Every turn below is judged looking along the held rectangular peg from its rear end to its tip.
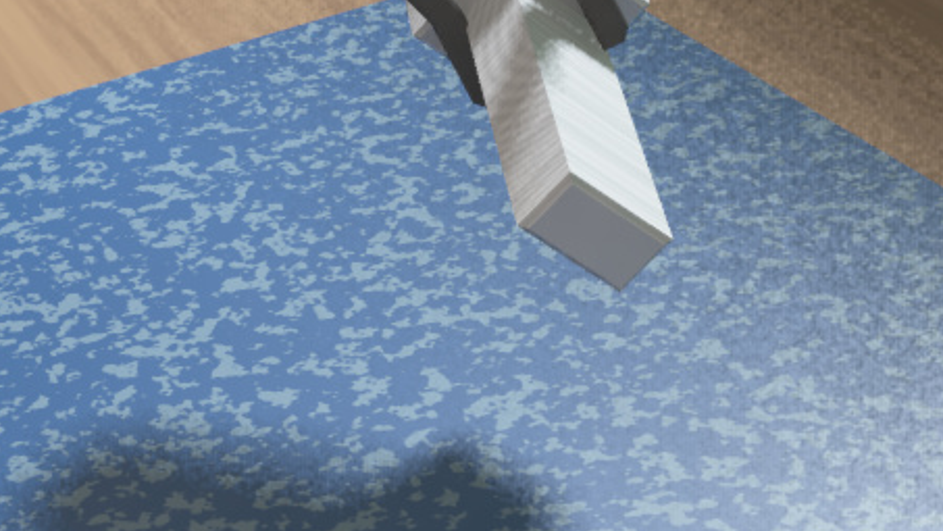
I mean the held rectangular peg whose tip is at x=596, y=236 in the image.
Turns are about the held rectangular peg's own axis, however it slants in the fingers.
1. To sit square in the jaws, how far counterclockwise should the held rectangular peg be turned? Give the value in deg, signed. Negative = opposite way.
22.5
